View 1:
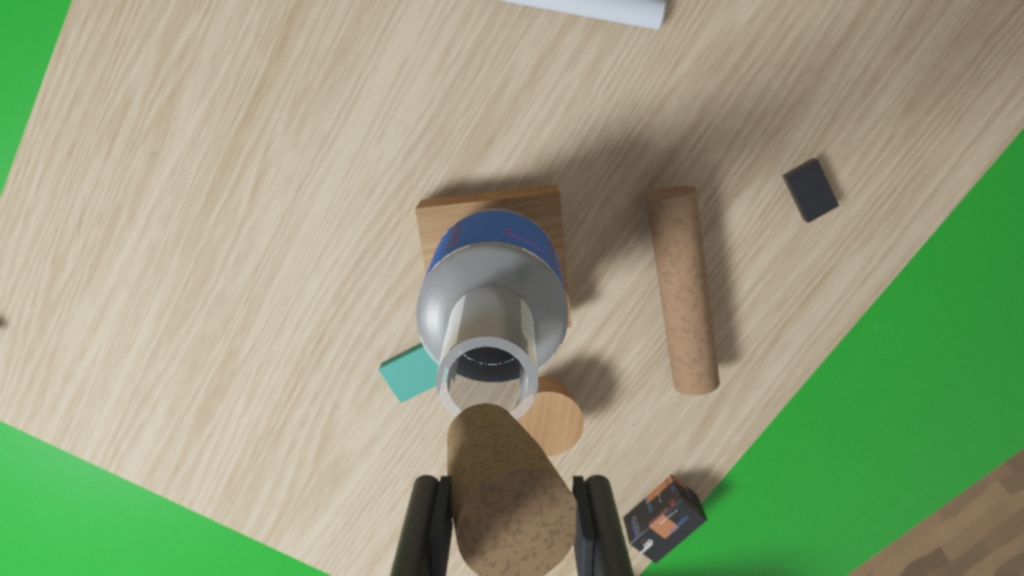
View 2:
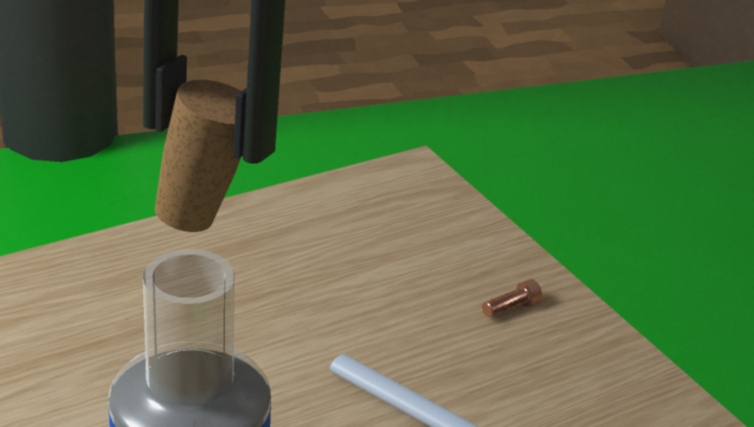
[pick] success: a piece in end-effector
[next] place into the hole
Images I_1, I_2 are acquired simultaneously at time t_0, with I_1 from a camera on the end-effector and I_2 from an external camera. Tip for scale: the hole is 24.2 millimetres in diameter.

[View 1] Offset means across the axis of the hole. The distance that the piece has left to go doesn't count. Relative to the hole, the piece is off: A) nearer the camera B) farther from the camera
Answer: B
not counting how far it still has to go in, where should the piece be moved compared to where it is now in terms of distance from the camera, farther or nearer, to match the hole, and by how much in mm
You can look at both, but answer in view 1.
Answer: nearer, 2.2 mm
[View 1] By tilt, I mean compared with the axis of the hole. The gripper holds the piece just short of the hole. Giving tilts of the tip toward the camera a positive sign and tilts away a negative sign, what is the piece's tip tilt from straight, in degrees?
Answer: -9°
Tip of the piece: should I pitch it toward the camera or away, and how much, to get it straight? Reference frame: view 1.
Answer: Toward, 9°
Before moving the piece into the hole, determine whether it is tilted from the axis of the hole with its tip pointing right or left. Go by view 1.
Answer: Left
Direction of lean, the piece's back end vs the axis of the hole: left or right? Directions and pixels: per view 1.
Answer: Right
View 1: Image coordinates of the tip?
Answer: (483, 437)
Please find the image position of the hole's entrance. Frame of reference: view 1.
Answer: (487, 383)
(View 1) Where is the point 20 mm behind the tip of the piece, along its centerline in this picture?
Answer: (497, 473)
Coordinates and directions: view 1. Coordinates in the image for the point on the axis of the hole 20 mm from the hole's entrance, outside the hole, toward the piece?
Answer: (484, 418)
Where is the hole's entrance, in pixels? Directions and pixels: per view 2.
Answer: (189, 275)
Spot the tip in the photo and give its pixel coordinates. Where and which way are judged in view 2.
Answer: (184, 214)
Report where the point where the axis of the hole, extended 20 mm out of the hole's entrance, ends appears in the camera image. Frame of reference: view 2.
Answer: (188, 226)
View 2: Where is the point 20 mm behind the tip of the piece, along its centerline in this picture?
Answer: (199, 163)
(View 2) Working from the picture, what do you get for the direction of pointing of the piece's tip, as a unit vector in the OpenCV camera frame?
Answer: [-0.31, 0.80, 0.51]
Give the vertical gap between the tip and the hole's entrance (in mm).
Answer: 25.9
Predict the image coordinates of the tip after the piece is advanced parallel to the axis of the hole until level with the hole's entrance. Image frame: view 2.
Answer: (184, 278)
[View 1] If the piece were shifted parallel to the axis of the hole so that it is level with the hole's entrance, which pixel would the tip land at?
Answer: (486, 390)
